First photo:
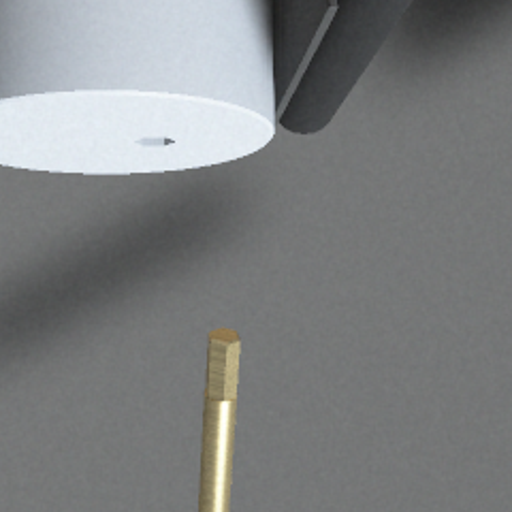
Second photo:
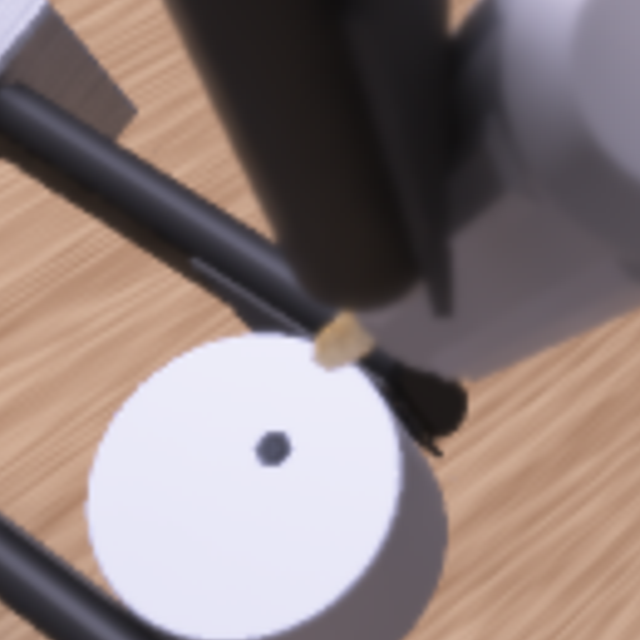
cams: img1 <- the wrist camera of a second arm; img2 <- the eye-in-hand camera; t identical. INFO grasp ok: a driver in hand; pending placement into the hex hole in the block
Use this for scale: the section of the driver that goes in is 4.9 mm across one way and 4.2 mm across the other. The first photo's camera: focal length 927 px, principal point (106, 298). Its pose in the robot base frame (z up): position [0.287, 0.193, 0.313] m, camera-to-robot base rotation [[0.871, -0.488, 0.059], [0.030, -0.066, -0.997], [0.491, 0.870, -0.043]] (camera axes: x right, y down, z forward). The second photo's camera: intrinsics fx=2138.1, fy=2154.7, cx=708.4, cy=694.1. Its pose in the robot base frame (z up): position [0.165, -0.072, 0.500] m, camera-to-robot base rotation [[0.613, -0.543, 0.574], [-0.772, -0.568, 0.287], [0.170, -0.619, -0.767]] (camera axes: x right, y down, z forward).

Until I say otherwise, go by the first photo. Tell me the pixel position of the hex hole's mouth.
(154, 141)
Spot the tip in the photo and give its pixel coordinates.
(224, 334)
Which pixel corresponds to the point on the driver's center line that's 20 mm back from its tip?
(217, 447)
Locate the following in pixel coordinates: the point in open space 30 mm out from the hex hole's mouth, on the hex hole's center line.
(155, 370)
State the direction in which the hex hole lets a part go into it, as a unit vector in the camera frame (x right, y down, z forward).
[0.00, -1.00, 0.07]
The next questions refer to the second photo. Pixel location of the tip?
(329, 353)
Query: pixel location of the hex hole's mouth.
(273, 449)
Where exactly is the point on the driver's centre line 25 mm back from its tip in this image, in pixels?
(358, 330)
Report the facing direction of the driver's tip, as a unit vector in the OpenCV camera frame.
[-0.29, -0.05, 0.95]
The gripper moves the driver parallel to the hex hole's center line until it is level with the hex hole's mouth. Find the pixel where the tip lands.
(391, 434)
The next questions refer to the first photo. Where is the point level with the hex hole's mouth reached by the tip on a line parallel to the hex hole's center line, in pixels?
(222, 161)
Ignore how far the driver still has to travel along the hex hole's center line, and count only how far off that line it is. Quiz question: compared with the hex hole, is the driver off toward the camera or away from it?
Away from it
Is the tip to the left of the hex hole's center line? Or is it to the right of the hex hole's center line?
right
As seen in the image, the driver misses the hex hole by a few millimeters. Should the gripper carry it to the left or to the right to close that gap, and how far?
To the left, 9 mm
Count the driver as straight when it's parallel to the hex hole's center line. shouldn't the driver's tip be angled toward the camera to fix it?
no
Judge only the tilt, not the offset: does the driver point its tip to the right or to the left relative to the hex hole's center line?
right
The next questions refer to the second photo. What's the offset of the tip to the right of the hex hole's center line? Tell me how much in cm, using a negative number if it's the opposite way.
1.6
